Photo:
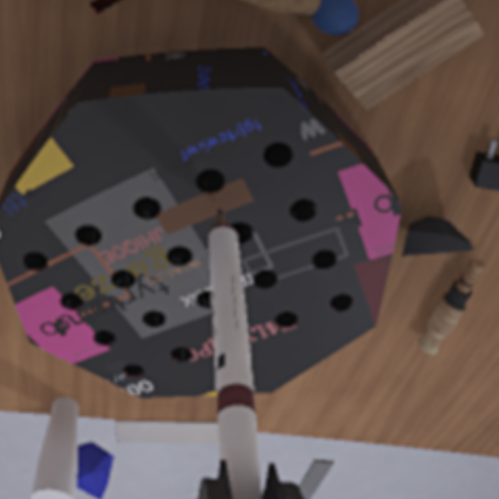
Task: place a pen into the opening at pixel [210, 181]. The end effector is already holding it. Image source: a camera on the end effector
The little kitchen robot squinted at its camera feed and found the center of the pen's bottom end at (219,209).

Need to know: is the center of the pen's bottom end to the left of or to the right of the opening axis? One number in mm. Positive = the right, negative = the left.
2.2

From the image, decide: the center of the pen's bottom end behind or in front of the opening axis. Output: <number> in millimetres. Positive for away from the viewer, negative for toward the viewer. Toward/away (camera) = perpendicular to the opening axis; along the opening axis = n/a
10.4

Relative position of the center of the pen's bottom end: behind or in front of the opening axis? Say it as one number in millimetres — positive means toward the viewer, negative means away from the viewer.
-10.4
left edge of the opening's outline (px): (195,182)
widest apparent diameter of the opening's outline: 30 px
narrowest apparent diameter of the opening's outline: 25 px
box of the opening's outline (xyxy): [195, 168, 225, 193]
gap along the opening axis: 2.7 mm
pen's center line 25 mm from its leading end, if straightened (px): (223,251)
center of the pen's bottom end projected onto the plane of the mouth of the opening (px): (219,205)
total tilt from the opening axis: 0°
